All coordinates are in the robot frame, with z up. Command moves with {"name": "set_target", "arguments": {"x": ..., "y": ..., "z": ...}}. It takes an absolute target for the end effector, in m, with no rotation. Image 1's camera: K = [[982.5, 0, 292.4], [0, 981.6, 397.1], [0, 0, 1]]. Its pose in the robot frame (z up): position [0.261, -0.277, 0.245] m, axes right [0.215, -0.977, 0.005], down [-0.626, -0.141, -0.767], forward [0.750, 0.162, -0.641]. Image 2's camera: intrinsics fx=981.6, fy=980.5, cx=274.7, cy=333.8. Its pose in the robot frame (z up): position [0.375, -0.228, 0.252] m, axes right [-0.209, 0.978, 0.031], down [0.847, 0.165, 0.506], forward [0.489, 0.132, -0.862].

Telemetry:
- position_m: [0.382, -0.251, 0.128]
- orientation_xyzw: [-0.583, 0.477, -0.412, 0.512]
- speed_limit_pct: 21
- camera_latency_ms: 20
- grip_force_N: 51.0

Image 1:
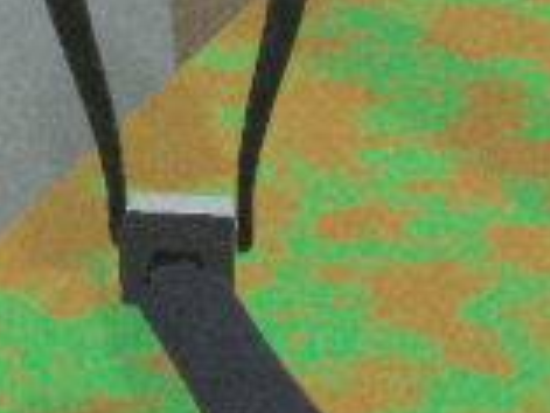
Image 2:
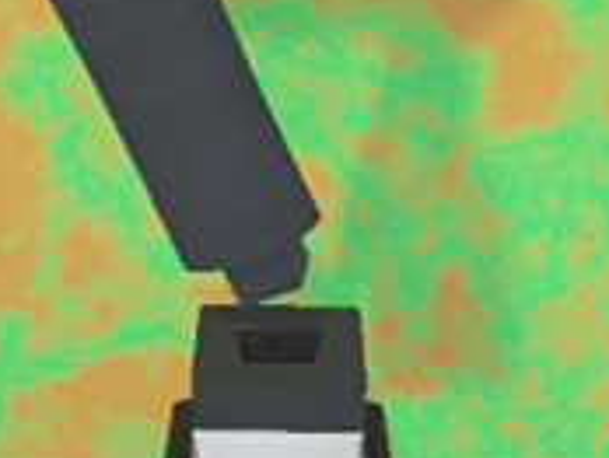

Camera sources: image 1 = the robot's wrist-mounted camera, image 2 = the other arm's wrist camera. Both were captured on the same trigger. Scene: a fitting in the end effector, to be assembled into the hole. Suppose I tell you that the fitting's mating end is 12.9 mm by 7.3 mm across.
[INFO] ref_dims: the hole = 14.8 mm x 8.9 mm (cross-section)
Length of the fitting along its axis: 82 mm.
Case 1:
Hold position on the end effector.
{"name": "set_target", "arguments": {"x": 0.382, "y": -0.251, "z": 0.128}}
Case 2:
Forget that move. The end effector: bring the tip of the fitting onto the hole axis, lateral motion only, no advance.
{"name": "set_target", "arguments": {"x": 0.381, "y": -0.250, "z": 0.124}}
